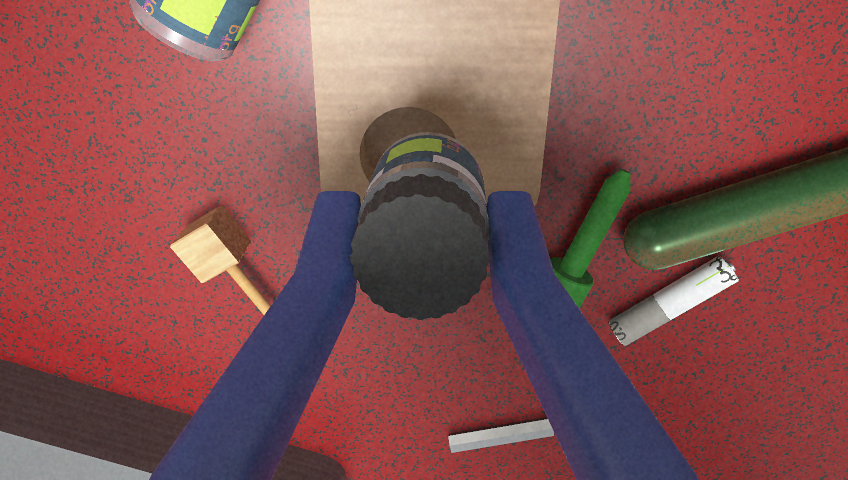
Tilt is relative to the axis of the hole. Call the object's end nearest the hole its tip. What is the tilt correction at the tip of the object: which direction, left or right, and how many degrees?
Left, 1.6°
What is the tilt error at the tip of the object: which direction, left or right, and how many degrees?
Right, 1.6°
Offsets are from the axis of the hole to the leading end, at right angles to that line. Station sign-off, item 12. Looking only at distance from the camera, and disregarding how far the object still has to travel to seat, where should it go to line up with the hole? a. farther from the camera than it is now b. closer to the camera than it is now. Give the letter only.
a
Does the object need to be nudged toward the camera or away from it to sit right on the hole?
Away from it
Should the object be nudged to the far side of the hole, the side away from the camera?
Yes
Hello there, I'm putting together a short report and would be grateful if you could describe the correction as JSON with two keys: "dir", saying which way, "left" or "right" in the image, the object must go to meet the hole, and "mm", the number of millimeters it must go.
{"dir": "left", "mm": 5.9}
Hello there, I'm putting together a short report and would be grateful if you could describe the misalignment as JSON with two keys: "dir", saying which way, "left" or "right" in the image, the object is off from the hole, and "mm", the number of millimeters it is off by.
{"dir": "right", "mm": 5.9}
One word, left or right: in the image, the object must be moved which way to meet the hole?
left
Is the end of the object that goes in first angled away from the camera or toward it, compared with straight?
away
